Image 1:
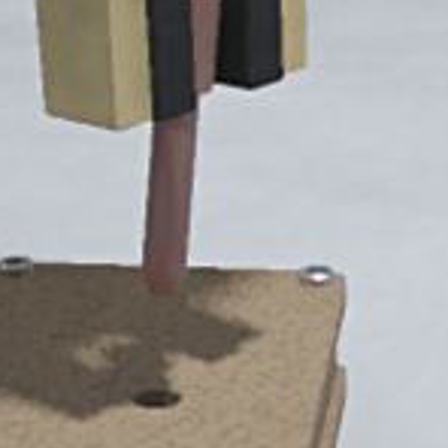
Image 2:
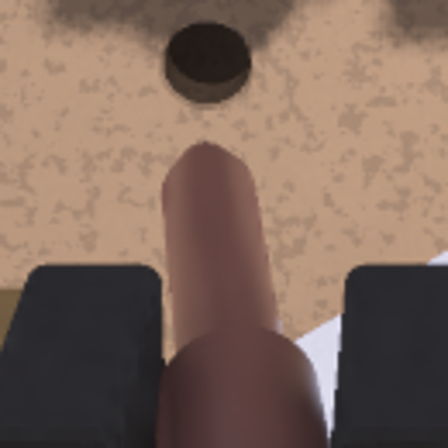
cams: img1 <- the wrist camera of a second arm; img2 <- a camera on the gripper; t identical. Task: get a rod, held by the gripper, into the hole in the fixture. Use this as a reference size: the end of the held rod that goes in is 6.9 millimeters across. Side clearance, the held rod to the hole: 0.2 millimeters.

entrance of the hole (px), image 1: (157, 397)
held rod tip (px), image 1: (162, 293)
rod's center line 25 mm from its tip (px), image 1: (174, 130)
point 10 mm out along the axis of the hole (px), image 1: (154, 338)
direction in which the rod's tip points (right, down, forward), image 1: [-0.10, 0.96, 0.26]
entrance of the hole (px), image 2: (206, 65)
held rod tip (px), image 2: (204, 167)
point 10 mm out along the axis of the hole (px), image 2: (196, 116)
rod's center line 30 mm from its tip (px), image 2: (235, 386)
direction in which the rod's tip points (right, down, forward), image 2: [-0.16, -0.25, 0.95]
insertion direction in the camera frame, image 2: [-0.02, -0.24, 0.97]
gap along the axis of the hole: 17.2 mm
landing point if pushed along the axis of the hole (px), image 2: (221, 74)
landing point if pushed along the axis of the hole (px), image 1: (166, 396)
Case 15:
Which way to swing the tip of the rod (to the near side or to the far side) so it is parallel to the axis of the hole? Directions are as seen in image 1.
far side
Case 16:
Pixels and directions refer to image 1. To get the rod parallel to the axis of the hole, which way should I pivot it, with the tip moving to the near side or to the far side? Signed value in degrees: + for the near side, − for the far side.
-5
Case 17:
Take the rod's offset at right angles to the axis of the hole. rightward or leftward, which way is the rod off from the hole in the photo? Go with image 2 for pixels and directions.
rightward
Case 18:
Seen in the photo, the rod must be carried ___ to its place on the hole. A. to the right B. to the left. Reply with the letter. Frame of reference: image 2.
B
